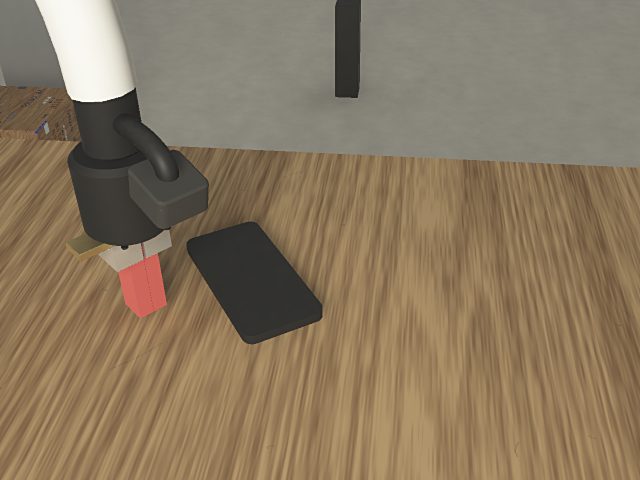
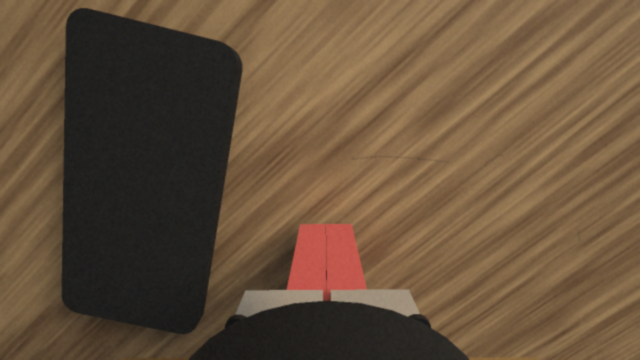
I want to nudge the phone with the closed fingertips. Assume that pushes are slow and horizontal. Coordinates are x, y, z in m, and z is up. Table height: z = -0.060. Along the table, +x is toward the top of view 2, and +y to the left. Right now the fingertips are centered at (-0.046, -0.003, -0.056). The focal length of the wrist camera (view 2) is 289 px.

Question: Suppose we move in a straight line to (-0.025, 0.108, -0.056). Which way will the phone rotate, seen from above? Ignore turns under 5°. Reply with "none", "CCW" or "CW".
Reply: CW

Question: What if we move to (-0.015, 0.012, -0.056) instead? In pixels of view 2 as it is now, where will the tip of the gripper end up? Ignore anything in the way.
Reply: (292, 181)

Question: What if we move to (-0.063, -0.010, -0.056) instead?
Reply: (340, 279)
